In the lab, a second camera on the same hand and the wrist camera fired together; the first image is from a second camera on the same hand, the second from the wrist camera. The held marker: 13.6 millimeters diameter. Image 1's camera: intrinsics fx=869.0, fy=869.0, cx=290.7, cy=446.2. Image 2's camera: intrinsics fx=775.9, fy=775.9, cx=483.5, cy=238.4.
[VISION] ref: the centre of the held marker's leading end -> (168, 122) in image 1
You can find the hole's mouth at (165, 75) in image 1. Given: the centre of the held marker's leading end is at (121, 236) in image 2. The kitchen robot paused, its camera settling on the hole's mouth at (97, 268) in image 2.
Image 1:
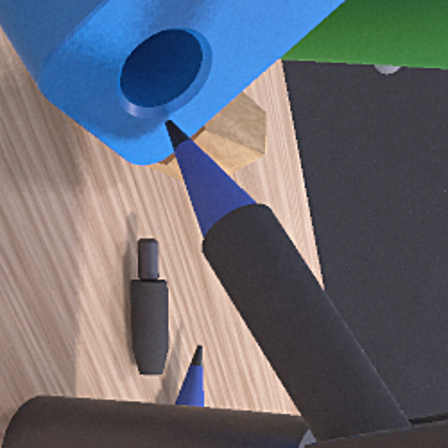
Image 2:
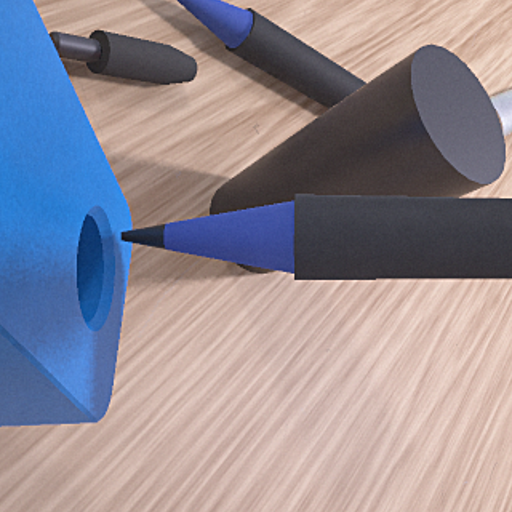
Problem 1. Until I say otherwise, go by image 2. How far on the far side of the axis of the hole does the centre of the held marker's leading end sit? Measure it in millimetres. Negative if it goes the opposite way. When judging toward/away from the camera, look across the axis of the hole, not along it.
8.3

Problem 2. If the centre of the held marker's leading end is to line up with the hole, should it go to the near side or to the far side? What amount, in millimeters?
Near side, 8.3 mm

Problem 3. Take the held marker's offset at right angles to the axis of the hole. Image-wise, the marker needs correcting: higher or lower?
Lower

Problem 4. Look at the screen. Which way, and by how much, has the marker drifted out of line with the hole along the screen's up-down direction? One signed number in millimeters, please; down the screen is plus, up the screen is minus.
-4.7 mm

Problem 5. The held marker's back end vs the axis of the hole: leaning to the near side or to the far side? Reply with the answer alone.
Far side

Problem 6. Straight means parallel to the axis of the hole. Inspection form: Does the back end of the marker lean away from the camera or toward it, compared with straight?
The back end leans 1.5° away from the camera.
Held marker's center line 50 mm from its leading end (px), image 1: (310, 349)
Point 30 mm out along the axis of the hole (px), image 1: (255, 206)
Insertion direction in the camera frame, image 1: [-0.51, -0.81, 0.30]
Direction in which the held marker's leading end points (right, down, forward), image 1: [-0.49, -0.82, 0.29]
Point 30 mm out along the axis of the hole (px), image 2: (315, 266)
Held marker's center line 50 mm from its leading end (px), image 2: (447, 238)
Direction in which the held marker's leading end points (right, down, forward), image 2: [-0.98, -0.01, -0.21]
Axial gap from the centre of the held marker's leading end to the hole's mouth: 1.1 mm
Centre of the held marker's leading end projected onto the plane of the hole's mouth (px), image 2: (114, 236)
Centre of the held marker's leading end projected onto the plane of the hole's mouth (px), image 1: (165, 118)
